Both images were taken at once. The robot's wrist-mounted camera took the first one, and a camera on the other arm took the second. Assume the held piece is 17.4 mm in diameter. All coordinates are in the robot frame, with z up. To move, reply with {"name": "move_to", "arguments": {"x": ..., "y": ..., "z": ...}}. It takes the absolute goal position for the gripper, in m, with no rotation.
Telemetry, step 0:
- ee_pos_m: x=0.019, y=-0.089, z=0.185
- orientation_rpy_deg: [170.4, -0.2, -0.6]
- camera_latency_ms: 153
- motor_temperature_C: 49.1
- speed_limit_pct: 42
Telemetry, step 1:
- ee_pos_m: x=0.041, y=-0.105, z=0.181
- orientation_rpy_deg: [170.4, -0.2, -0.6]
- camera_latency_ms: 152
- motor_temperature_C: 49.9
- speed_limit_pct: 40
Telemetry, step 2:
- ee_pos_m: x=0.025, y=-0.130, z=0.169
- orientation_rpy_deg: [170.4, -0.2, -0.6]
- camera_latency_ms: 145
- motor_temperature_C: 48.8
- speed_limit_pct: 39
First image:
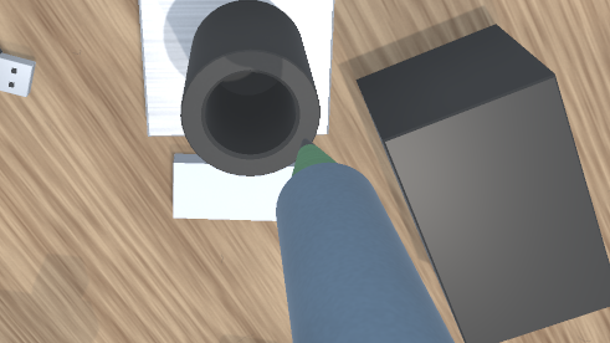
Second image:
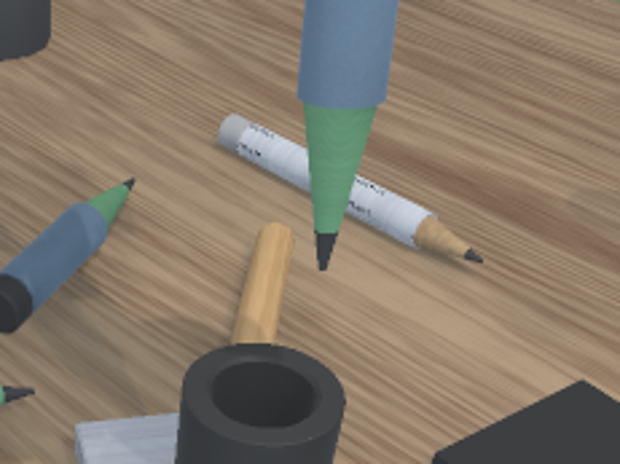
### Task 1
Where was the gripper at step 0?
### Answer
x=0.019, y=-0.089, z=0.185
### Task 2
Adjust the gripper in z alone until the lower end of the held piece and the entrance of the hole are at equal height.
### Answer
{"name": "move_to", "arguments": {"x": 0.025, "y": -0.130, "z": 0.142}}
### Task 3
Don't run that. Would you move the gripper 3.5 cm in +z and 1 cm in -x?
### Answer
{"name": "move_to", "arguments": {"x": 0.015, "y": -0.130, "z": 0.204}}
